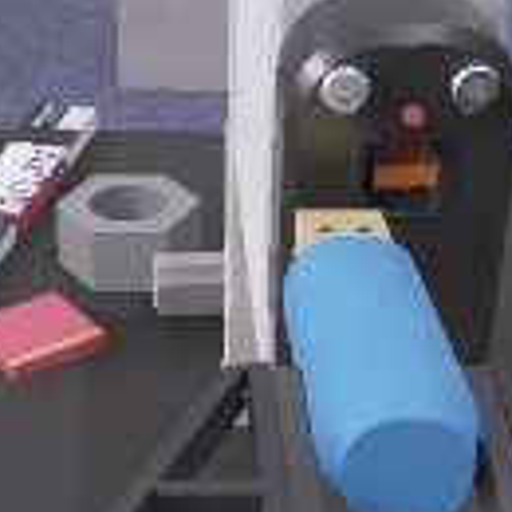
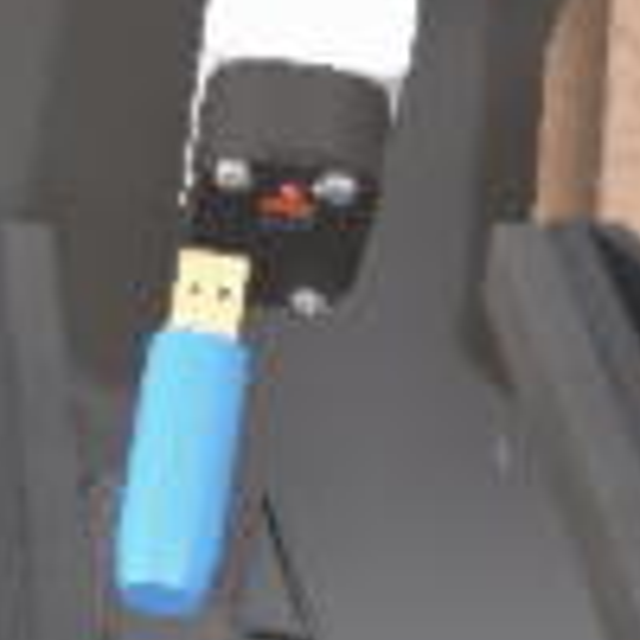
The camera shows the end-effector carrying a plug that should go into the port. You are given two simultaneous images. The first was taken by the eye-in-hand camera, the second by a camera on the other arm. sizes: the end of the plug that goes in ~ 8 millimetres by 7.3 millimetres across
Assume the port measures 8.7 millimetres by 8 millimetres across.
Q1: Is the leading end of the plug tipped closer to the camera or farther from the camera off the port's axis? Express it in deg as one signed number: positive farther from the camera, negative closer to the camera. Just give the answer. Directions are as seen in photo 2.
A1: +8

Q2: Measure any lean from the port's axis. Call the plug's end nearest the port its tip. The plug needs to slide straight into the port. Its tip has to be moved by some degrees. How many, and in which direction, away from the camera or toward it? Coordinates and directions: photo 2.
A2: 8 degrees, toward the camera.

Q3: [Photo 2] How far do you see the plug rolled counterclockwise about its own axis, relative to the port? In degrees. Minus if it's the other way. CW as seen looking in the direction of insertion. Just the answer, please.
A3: -1

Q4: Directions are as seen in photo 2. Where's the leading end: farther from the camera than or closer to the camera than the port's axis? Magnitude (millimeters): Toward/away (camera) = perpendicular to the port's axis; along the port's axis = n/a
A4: Farther, 3.2 mm

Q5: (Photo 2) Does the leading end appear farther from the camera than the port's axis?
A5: Yes
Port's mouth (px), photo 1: (406, 179)
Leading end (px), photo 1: (335, 245)
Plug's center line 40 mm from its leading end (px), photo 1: (395, 433)
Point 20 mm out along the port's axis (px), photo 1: (440, 278)
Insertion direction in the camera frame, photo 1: [0.00, -0.59, 0.81]
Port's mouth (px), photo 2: (283, 214)
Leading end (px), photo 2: (212, 269)
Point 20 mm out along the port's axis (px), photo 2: (263, 361)
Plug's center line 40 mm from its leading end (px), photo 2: (167, 552)
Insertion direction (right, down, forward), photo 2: [0.19, -0.91, 0.36]
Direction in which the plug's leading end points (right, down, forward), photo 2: [0.20, -0.85, 0.49]
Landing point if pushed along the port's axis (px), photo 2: (220, 217)
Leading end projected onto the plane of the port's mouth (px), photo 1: (327, 211)
